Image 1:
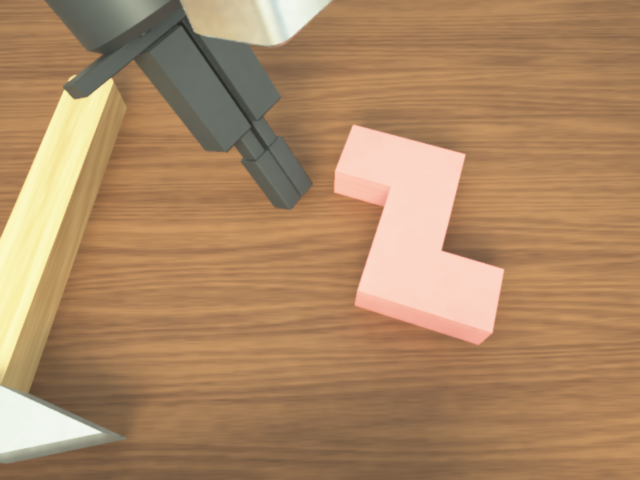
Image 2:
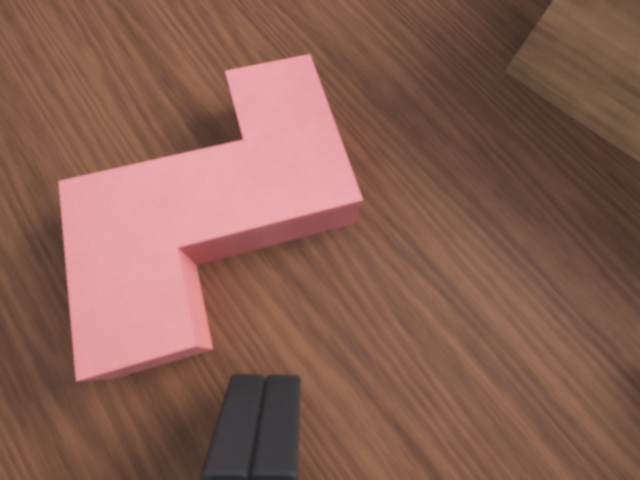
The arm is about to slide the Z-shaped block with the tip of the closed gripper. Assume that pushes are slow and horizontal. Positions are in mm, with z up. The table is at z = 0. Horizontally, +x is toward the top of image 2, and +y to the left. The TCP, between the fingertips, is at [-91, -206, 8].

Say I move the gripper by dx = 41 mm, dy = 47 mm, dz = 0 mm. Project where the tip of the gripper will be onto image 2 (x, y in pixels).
[119, 253]

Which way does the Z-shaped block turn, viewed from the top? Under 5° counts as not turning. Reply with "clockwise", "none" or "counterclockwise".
clockwise
